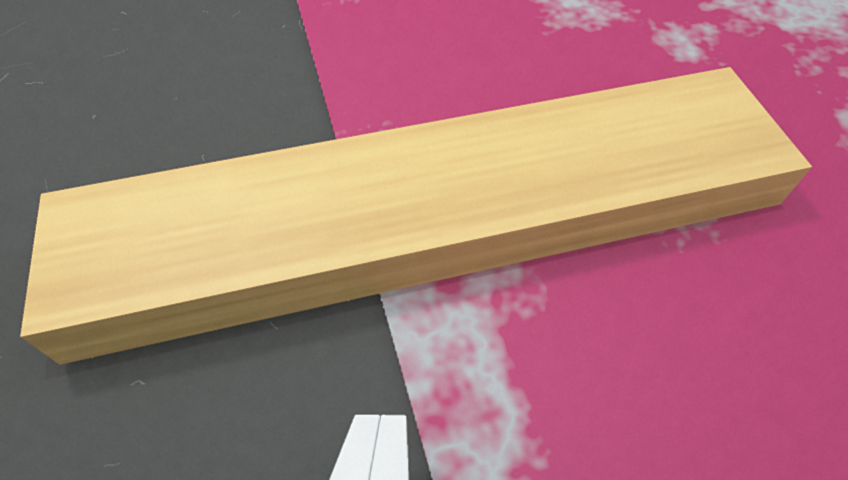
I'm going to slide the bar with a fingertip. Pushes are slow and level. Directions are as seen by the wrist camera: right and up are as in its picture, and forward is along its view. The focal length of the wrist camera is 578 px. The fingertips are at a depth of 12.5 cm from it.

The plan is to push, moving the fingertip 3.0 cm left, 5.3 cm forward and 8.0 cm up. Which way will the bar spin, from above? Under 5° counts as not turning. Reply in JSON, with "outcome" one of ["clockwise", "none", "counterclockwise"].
{"outcome": "clockwise"}

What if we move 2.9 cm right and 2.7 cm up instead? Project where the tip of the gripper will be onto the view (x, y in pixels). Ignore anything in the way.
(515, 317)
